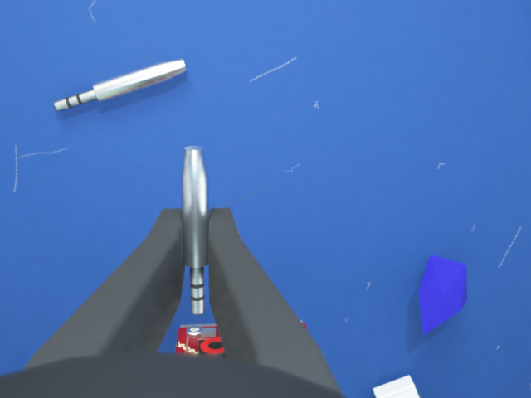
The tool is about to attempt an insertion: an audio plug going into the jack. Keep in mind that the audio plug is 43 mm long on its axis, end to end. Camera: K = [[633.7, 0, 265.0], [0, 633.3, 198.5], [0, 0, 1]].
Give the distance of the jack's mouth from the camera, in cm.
16.8 cm
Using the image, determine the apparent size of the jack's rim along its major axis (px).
16 px
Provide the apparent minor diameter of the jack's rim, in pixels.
8 px
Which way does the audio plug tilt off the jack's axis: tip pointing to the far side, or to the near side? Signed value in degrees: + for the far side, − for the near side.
3
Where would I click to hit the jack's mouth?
x=216, y=345
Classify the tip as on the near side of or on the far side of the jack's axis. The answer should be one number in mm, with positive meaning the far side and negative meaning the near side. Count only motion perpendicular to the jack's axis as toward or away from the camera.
-0.4
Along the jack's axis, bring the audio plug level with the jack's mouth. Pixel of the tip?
x=199, y=347
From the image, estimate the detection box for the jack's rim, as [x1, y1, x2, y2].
[208, 341, 223, 349]
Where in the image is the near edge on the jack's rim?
x=216, y=349
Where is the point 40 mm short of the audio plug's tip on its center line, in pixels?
x=194, y=159
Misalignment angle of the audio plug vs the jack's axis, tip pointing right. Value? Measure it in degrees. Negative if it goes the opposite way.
-1
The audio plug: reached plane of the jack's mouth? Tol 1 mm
No
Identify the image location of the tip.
x=197, y=312
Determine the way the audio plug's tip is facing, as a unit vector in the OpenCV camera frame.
[-0.01, 0.94, 0.33]
